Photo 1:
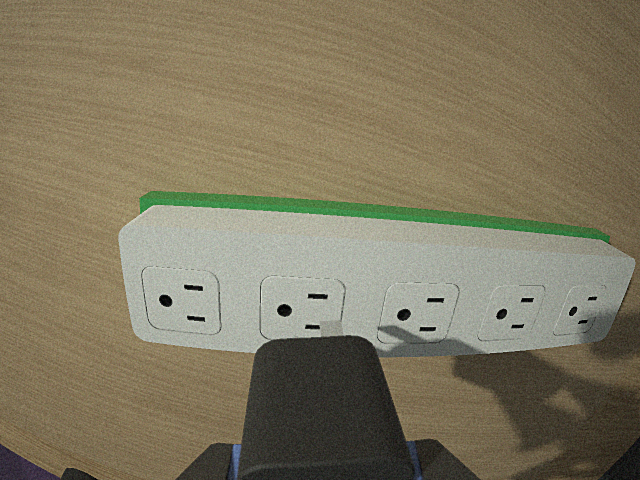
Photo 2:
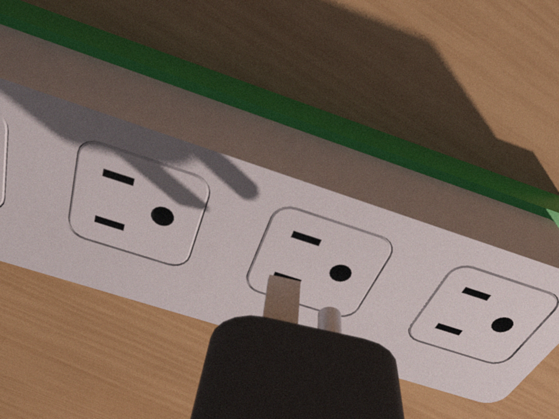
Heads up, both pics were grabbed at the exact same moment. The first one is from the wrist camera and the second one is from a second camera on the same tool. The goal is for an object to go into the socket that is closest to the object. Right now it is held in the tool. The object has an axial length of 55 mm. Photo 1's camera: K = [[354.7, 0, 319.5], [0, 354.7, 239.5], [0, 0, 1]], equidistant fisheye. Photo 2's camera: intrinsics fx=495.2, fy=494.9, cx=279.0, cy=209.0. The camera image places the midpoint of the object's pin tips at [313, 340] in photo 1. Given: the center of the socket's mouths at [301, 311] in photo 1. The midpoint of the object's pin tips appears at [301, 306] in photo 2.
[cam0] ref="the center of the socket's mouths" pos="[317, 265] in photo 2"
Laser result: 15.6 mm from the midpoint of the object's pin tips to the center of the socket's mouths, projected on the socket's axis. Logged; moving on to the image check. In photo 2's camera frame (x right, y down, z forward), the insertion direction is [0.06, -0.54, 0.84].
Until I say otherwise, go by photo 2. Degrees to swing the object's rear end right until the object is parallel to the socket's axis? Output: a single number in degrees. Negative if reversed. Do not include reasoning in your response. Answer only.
1

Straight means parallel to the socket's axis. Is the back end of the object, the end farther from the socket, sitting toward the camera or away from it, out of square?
Away from it

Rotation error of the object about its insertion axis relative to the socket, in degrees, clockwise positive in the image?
-6

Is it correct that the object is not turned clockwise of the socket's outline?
Yes

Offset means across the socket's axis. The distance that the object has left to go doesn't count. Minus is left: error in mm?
-3.2 mm

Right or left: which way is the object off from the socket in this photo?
It's off to the left.

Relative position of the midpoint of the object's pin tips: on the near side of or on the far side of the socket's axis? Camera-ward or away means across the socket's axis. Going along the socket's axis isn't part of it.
near side

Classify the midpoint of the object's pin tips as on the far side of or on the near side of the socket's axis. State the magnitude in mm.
1.8 mm to the near side
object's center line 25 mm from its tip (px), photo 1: [318, 395]
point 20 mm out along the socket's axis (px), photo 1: [302, 346]
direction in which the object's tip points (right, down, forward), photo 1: [-0.06, -0.32, 0.95]
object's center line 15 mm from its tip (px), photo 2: [298, 367]
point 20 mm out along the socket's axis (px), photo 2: [317, 329]
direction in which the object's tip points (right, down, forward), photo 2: [0.08, -0.57, 0.82]
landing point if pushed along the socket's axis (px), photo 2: [303, 259]
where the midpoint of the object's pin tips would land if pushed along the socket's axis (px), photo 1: [311, 313]

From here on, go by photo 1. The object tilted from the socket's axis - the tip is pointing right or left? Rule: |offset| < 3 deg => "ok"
ok
